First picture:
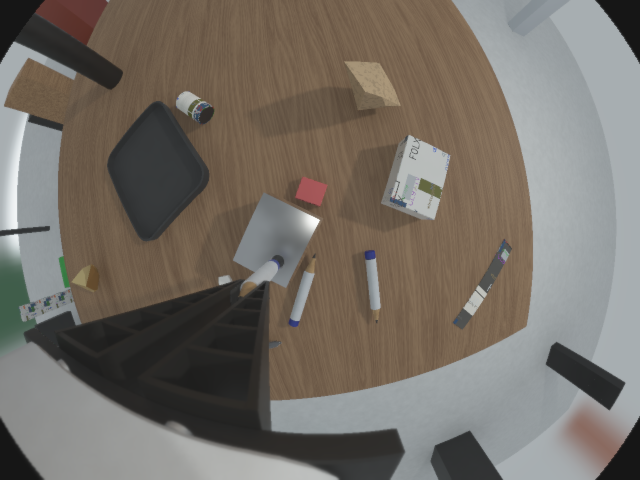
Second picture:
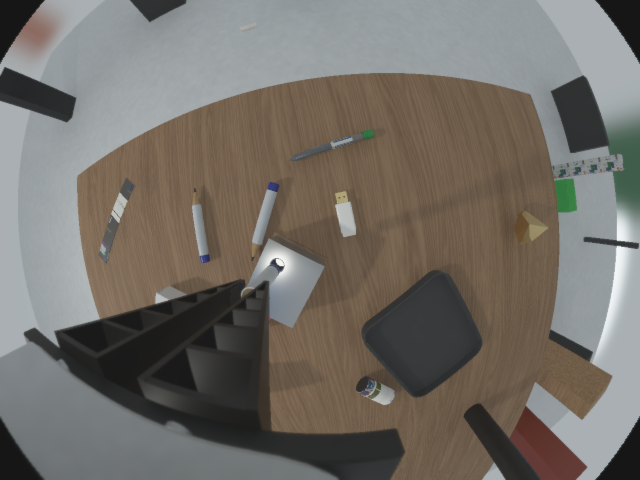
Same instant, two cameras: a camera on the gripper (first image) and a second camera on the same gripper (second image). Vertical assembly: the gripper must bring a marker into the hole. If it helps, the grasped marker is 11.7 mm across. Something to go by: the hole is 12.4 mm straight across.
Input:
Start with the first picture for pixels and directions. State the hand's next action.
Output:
It's lined up and straight, so guide it straight in.
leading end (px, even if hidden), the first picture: [273, 265]
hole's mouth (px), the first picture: [277, 261]
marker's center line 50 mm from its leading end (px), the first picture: [258, 281]
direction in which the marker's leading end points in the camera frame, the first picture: [-0.01, -0.09, 1.00]
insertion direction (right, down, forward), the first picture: [-0.01, -0.09, 1.00]
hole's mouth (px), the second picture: [277, 265]
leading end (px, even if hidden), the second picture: [273, 270]
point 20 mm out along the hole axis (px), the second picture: [272, 270]
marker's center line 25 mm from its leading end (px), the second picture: [266, 277]
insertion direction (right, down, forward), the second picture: [-0.01, -0.09, 1.00]
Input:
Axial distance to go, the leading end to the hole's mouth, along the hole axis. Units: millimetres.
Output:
Hard to tell at this size: about 2 to 25 mm. A closer look would settle it.
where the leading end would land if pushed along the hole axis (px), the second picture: [277, 265]
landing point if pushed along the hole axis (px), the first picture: [277, 261]
